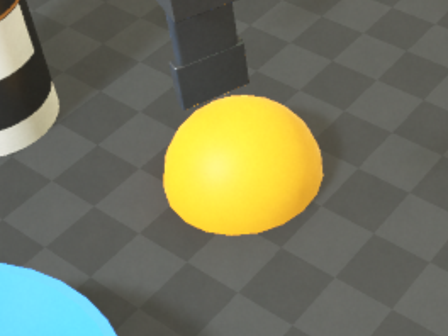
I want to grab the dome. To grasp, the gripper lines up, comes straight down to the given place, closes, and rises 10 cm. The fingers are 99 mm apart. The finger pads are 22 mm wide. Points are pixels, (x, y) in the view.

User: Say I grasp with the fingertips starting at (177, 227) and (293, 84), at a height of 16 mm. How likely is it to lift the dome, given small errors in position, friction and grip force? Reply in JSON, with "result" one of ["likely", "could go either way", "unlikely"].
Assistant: {"result": "could go either way"}
